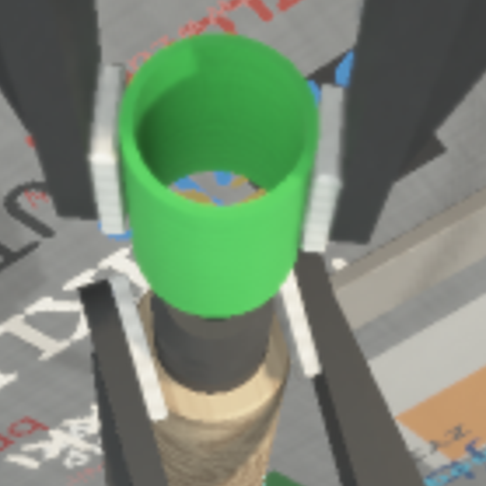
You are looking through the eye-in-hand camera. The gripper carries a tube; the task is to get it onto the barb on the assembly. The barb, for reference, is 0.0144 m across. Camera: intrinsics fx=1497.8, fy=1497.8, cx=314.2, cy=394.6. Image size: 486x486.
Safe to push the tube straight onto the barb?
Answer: Yes. It's lined up and straight, so push it straight on.
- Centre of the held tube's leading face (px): (215, 238)
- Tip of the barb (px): (213, 291)
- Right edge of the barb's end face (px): (262, 294)
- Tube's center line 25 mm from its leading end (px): (219, 137)
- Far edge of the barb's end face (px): (215, 245)
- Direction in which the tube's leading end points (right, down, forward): [-0.08, 0.25, 0.97]
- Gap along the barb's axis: 17.3 mm
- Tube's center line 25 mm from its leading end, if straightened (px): (219, 137)
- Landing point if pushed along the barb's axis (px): (213, 291)
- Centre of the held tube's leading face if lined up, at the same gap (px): (215, 238)
